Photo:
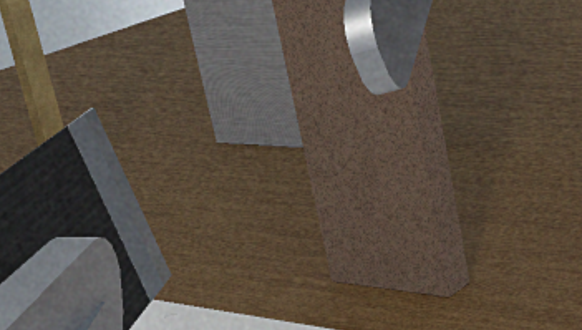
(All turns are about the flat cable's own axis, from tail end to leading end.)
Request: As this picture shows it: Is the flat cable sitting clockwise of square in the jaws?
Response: No
